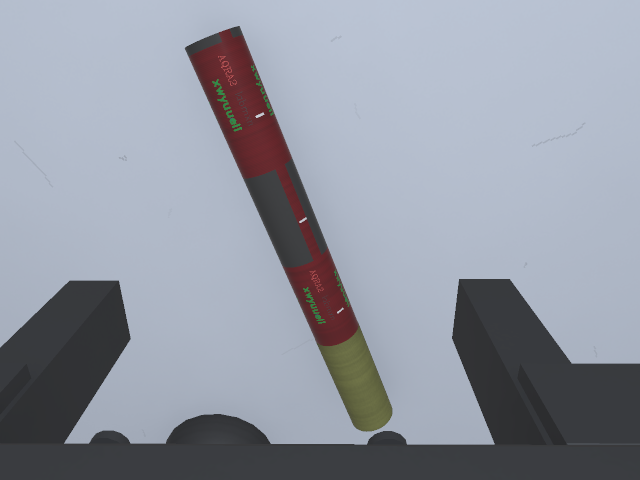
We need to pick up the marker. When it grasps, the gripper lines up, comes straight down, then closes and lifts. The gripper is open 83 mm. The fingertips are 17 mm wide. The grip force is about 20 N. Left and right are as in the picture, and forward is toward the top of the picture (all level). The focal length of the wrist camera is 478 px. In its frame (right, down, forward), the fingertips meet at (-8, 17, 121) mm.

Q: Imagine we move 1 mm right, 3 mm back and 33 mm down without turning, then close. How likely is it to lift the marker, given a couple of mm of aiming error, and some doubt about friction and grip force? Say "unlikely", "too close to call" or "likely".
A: too close to call

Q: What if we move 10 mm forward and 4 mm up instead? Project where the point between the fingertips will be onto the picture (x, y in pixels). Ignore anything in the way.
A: (286, 280)

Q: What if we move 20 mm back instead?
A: (291, 371)

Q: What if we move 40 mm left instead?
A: (130, 306)

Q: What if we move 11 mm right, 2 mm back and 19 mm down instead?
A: (331, 277)
